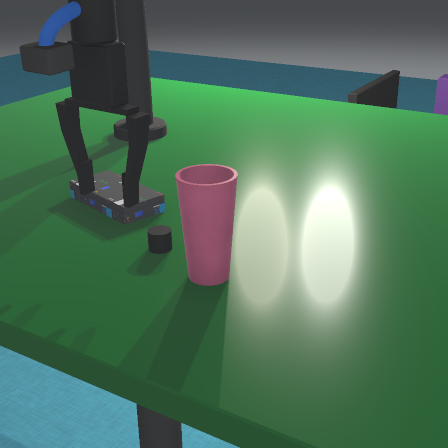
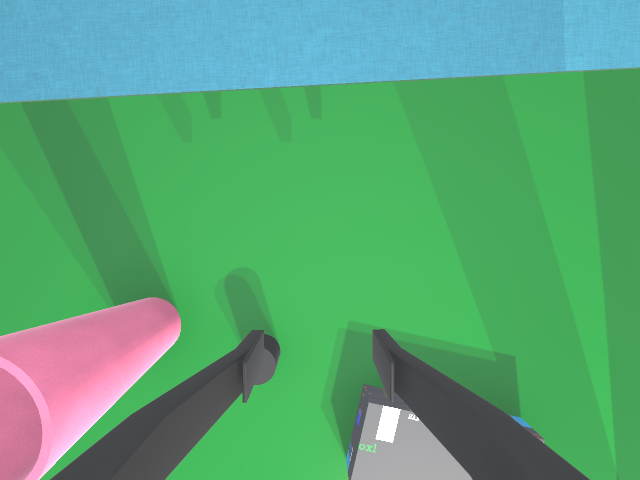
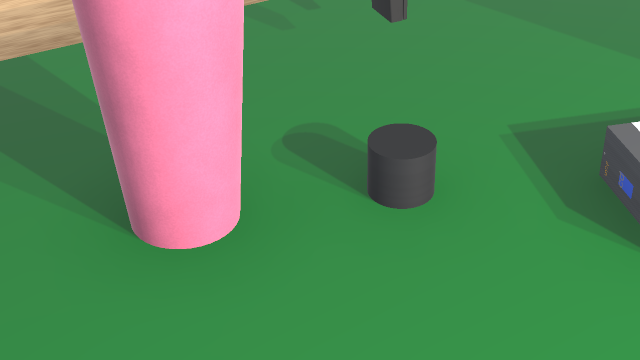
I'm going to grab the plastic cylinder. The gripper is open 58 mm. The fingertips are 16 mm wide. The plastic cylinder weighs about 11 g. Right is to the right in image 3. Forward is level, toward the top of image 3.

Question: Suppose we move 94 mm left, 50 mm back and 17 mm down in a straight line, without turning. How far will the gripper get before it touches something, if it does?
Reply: About 46 mm
